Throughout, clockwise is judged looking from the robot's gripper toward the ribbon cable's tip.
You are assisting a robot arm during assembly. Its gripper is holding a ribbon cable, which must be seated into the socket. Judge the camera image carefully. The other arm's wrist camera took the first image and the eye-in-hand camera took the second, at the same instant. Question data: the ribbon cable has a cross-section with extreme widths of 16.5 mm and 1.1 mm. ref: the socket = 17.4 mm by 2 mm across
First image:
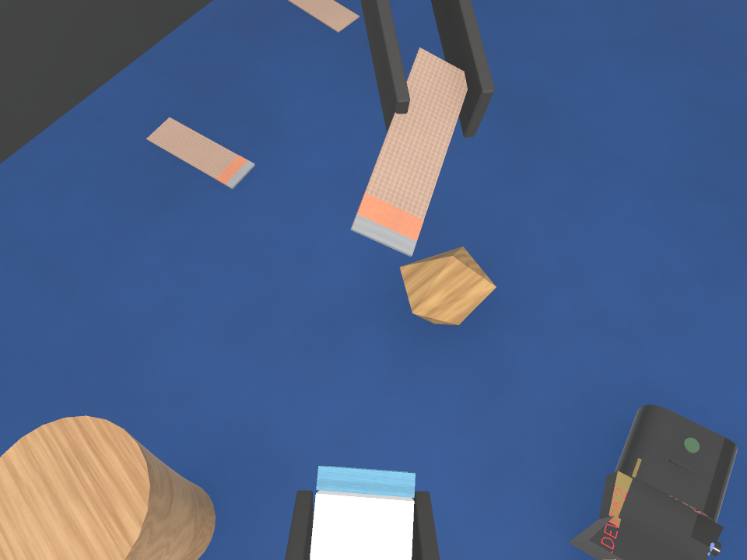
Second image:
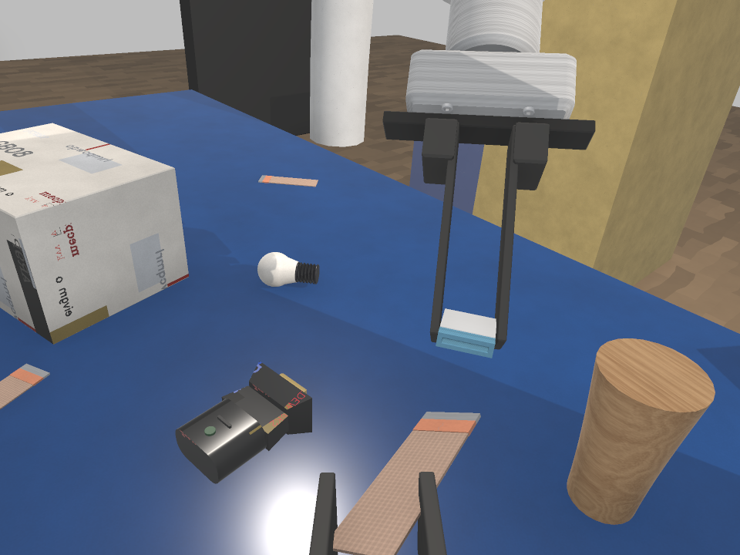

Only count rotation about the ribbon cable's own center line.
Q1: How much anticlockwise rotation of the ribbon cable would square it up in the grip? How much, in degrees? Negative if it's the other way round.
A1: -15.2
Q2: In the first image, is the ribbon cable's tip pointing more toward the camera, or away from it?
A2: toward
